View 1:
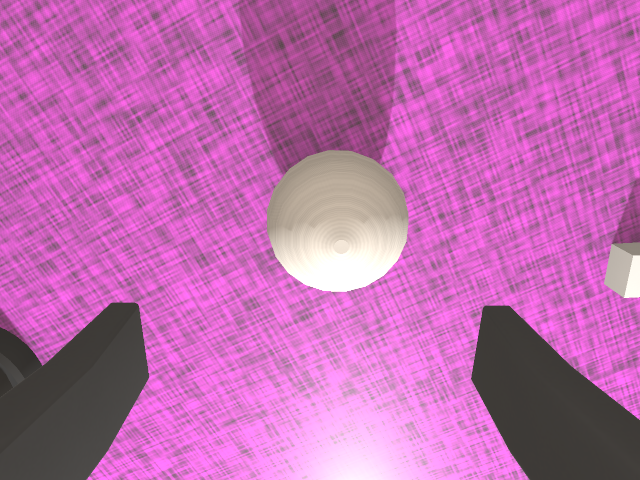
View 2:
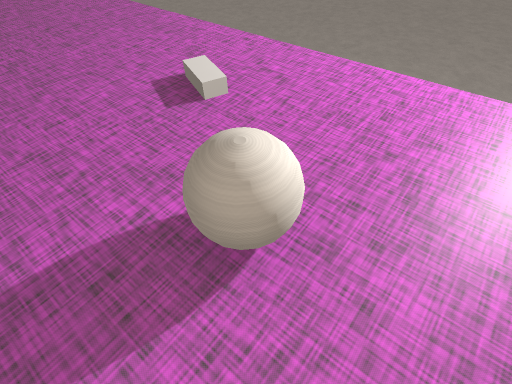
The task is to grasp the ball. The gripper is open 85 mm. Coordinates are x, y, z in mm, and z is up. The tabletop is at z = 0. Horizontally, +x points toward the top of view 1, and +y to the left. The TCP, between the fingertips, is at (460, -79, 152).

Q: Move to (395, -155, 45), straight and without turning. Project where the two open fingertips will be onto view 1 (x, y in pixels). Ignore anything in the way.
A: (376, 333) and (532, 334)

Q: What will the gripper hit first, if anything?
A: Nothing
